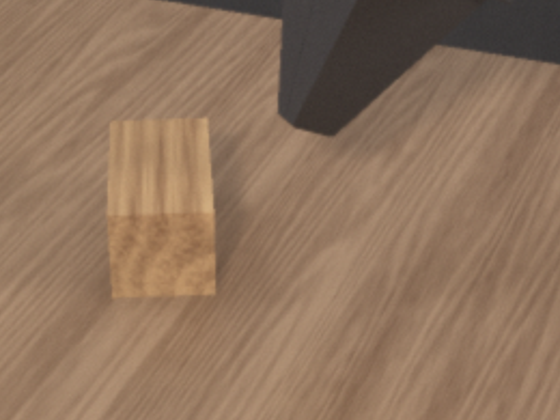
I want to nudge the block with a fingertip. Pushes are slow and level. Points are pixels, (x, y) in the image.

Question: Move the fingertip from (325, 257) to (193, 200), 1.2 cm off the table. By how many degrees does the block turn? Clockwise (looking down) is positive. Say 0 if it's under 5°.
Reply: -22

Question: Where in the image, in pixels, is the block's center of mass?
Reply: (161, 204)

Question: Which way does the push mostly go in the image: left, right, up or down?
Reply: left
